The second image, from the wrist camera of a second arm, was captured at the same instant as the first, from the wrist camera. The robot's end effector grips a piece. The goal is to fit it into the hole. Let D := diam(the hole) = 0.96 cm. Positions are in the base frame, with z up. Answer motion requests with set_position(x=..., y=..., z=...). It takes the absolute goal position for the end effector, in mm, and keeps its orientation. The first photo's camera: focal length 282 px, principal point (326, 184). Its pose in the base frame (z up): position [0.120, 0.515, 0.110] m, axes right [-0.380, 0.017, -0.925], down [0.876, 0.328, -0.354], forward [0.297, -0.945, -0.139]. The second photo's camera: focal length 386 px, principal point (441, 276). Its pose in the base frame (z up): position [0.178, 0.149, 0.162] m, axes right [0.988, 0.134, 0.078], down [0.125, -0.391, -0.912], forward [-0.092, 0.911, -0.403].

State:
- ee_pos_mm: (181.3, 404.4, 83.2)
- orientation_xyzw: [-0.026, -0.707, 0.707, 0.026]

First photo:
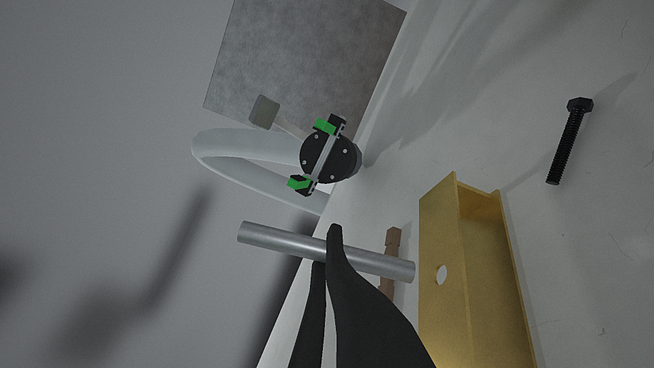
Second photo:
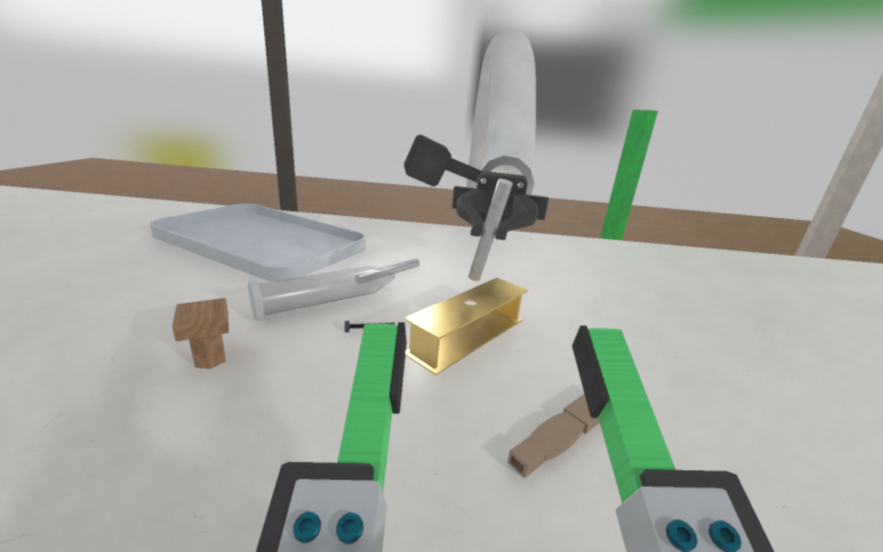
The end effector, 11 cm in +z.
set_position(x=181.3, y=404.4, z=193.2)
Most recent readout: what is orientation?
[-0.026, -0.707, 0.707, 0.026]
